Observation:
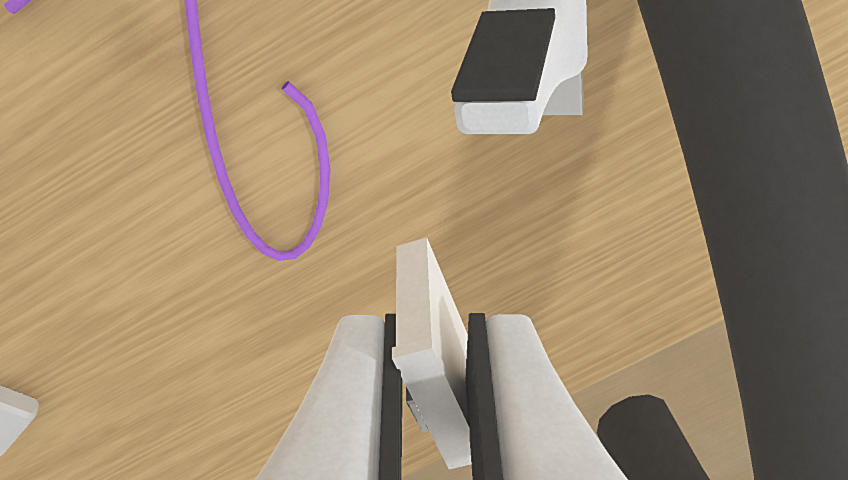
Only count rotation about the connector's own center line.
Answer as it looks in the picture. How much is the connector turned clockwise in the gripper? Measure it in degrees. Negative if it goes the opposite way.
-19
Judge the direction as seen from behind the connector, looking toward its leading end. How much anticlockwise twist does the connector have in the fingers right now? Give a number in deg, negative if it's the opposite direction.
19
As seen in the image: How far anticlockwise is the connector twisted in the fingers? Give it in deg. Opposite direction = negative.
19
